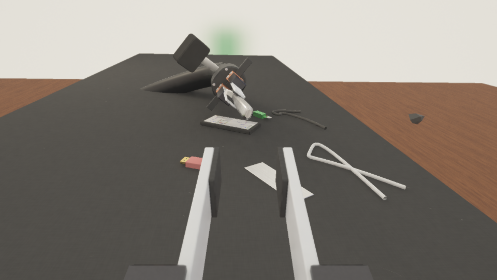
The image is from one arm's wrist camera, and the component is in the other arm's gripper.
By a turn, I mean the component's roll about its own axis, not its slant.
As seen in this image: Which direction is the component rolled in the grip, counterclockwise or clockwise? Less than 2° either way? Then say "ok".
Counterclockwise
